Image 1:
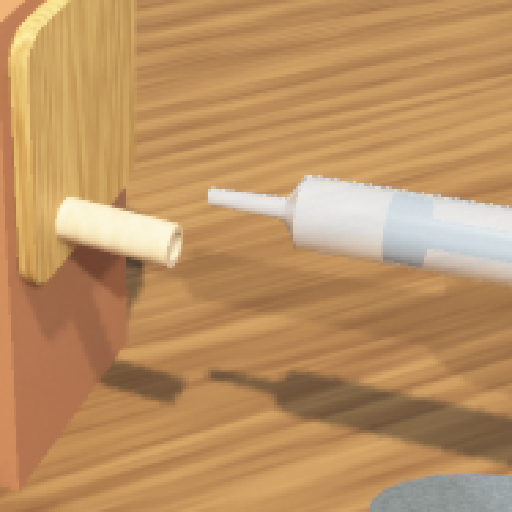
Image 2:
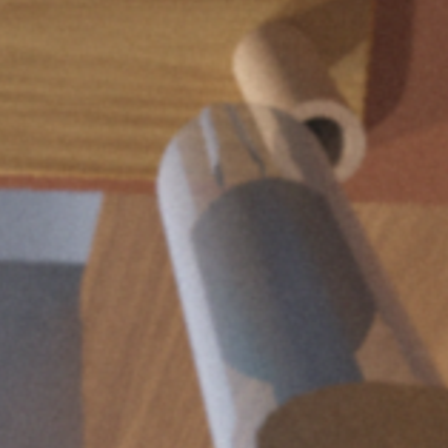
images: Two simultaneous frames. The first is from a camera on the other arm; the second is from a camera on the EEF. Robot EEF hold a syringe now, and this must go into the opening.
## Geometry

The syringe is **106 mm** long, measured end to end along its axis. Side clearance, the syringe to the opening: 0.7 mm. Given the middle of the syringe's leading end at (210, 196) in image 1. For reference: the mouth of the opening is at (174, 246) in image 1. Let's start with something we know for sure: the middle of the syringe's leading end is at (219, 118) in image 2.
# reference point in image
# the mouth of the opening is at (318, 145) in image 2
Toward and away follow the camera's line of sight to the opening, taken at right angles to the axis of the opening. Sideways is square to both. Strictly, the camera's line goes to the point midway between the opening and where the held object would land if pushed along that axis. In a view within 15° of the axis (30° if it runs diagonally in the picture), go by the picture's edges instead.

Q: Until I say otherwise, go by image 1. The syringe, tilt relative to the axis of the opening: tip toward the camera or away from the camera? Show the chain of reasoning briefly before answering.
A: If it were straight, the syringe would be seen about 73° from end-on
It's seen about 74° from end-on
Its back end leans 74 - 73 = 1° away from the camera, so its tip points toward the camera
So: toward

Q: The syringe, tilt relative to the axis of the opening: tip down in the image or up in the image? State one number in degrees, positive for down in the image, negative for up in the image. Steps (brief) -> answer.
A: Tip at (210, 196)
30 mm back along its center line: (380, 225)
If it were straight, that would be at (377, 237)
The difference has a component of 12.5 px up in the image
At about 5.97 px/mm, that's 12.5 / 5.97 = 2.1 mm
Its back end leans asin(2.1 / 30) = 4° that way, so its tip points down in the image
So: 4

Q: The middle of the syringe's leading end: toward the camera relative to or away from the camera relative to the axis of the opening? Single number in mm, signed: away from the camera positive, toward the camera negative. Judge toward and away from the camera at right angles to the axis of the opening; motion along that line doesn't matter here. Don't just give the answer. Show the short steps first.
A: Image 1: tip at (210, 196), opening at (174, 246)
Image 2: tip at (219, 118), opening at (318, 145)
Let g be the gap along the axis, d the offset away from image 1's camera, and s the offset downward in image 1
s ≈ -9.9 mm
In image 1 it looks 3.8 mm out along the axis: 0.95 g + 0.31 d + 0.01 s = 3.8
In image 2 it looks -6.2 mm across the axis (right is positive): 0.92 d + 0.39 s = -6.2
Solving: g = 4.9 mm, d = -2.5 mm
So: -2.5

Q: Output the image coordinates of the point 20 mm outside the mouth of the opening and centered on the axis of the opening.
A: (282, 273)

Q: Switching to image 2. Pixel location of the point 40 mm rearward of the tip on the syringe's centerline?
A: (291, 312)

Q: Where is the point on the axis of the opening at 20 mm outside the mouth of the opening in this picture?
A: (371, 244)

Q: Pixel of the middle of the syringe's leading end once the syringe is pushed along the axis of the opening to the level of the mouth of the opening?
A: (211, 98)

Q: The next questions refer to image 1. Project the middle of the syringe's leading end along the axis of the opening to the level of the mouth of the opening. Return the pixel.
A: (184, 190)
